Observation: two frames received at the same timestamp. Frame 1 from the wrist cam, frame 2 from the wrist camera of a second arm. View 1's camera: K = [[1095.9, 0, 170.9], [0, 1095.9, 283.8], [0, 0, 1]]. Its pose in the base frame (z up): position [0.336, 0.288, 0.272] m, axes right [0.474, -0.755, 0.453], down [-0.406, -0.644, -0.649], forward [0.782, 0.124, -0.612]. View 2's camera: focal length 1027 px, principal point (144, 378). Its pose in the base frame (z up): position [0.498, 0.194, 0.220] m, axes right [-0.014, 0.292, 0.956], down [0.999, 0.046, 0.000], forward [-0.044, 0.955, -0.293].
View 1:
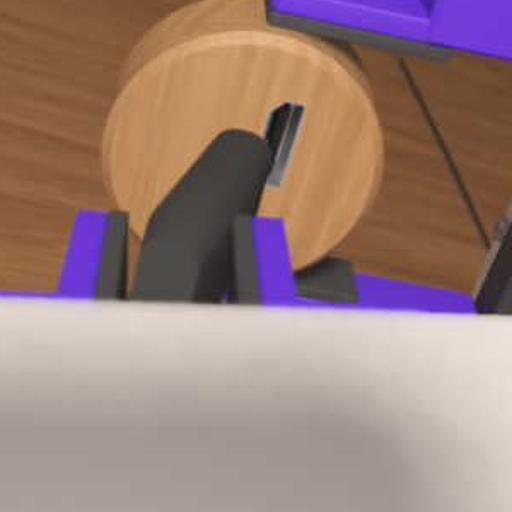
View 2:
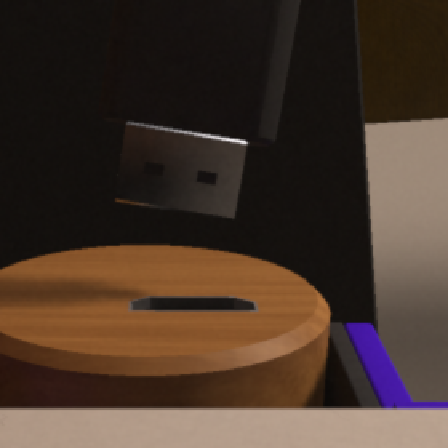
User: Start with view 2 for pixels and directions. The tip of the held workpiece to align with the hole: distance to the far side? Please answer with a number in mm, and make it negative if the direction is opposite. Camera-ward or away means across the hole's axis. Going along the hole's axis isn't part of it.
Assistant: -5
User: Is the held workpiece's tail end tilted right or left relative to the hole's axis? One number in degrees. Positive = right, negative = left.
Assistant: 9
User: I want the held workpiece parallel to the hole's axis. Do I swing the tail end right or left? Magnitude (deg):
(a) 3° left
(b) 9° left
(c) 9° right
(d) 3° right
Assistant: b
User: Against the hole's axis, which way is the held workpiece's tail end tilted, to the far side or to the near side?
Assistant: Far side
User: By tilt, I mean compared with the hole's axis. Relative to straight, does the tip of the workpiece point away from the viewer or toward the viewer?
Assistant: toward
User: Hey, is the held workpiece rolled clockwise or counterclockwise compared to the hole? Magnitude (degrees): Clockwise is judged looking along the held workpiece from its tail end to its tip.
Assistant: 2° counterclockwise
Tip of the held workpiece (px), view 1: (241, 181)
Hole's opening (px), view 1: (276, 144)
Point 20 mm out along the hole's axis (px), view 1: (279, 209)
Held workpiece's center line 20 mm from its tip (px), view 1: (213, 224)
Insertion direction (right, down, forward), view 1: [0.06, -0.56, 0.83]
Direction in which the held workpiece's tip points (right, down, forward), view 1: [0.24, -0.37, 0.90]
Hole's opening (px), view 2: (192, 304)
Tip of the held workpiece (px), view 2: (173, 210)
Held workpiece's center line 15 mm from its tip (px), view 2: (194, 79)
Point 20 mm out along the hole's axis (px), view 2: (196, 129)
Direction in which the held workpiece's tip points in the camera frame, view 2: [-0.16, 0.97, 0.17]
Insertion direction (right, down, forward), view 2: [0.00, 0.92, 0.39]
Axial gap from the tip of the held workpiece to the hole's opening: 10 mm
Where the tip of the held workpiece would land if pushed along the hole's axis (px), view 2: (172, 290)
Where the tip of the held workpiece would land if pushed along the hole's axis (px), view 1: (241, 150)
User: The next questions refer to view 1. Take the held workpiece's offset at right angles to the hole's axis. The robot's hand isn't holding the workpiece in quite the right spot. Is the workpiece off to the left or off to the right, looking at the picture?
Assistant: It's off to the left.
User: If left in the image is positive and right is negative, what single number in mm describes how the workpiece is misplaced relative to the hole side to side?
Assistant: +5 mm
